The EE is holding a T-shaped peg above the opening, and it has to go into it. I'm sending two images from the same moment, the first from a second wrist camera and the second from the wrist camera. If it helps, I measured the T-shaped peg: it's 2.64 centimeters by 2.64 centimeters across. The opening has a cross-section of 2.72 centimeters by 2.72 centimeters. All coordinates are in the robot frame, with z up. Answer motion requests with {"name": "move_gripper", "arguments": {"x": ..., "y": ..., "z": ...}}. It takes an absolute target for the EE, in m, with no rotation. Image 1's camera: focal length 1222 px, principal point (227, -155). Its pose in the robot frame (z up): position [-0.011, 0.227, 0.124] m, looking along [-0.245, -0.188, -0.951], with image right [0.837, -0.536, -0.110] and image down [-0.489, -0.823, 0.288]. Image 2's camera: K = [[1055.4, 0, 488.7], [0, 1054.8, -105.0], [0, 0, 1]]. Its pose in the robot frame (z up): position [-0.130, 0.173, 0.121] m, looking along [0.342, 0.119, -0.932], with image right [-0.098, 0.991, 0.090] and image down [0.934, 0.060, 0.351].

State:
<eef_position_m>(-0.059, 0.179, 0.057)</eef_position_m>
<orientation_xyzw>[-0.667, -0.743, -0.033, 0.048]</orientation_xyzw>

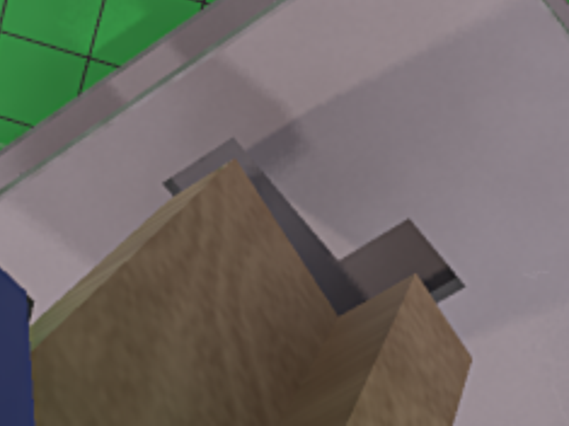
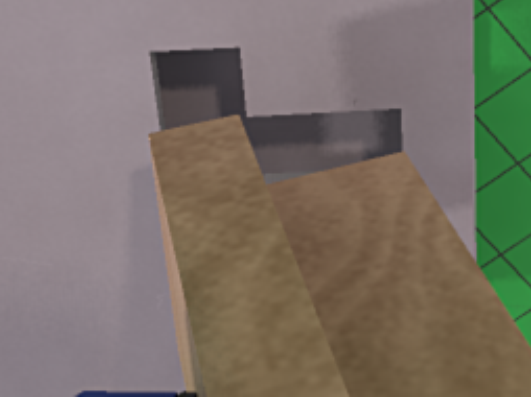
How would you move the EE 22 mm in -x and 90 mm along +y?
{"name": "move_gripper", "arguments": {"x": -0.081, "y": 0.269, "z": 0.057}}
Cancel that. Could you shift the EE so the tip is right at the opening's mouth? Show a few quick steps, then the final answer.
Now at (-0.059, 0.179, 0.057)
Move by (-0.002, -0.002, -0.010)
x: -0.059 - 0.002 = -0.061
y: 0.179 - 0.002 = 0.177
z: 0.057 - 0.010 = 0.047
Final answer: {"name": "move_gripper", "arguments": {"x": -0.061, "y": 0.177, "z": 0.047}}
